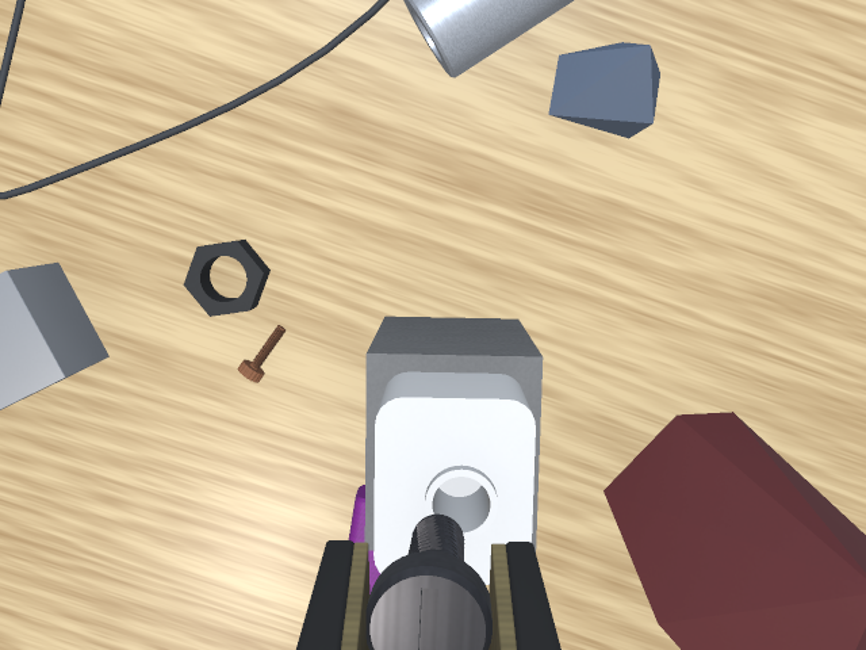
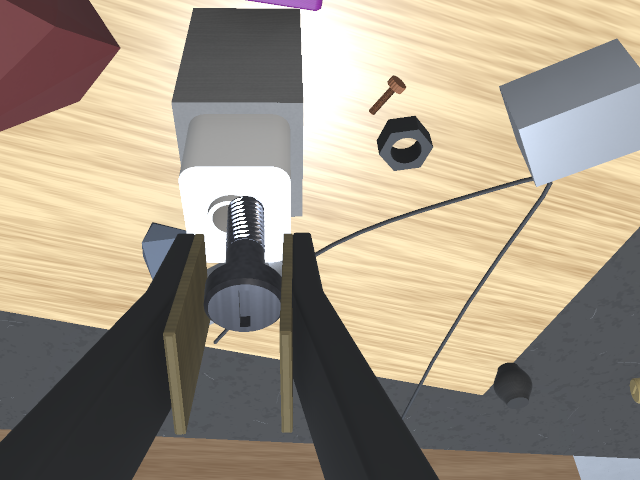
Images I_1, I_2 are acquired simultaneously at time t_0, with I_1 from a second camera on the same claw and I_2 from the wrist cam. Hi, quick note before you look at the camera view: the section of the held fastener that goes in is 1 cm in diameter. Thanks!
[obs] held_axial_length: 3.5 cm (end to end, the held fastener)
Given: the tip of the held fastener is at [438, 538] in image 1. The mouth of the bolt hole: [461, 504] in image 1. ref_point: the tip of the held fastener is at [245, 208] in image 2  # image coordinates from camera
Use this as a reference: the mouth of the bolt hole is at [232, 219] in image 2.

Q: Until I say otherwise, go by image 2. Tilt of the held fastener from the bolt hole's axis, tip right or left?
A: Left

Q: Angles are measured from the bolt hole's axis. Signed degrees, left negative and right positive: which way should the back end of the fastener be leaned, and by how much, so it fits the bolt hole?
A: -2°

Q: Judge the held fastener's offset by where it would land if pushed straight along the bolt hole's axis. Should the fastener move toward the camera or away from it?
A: away

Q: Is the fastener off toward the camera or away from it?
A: toward

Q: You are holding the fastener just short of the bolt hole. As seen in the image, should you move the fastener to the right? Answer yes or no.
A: No
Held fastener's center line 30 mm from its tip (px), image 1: [429, 613]
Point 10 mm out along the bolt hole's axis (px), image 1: [462, 524]
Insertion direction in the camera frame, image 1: [0.01, -0.14, 0.99]
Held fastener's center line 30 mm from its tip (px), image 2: [244, 291]
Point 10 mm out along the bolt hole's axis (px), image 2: [229, 244]
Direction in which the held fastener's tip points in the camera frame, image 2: [-0.07, -0.69, 0.72]
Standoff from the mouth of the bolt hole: 2.2 mm
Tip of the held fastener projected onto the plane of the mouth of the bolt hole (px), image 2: [246, 203]
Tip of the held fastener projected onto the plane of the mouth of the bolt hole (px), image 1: [438, 534]
